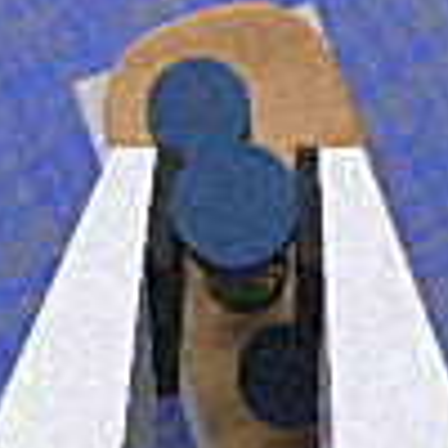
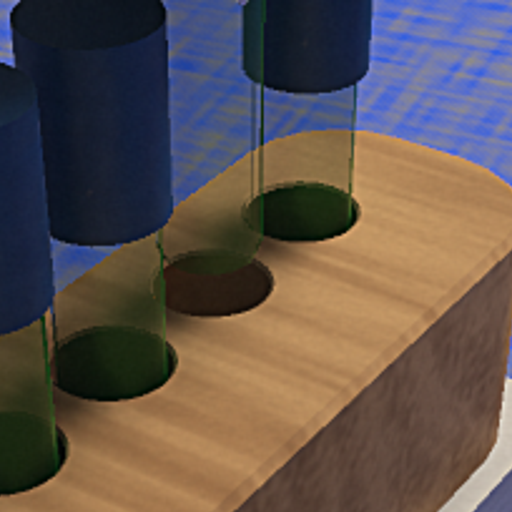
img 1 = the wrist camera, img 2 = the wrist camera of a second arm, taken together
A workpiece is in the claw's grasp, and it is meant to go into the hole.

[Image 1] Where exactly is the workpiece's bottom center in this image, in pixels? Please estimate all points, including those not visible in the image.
[243, 267]

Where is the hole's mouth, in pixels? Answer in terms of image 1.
[247, 270]

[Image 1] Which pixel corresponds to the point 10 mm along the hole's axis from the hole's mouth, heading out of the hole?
[246, 260]

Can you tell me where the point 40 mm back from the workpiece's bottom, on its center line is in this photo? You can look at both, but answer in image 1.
[236, 216]

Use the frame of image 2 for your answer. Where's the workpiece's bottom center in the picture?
[208, 249]

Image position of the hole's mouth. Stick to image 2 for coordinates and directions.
[211, 282]

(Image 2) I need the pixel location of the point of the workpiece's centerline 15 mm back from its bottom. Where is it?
[205, 66]

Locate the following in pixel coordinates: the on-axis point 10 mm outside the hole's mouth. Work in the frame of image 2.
[210, 167]

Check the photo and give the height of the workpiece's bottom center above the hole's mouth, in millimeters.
2.8 mm

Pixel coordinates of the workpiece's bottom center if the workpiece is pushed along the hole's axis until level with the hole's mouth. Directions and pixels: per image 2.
[209, 280]

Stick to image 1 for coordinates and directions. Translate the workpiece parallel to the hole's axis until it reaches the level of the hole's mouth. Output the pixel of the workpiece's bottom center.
[244, 270]
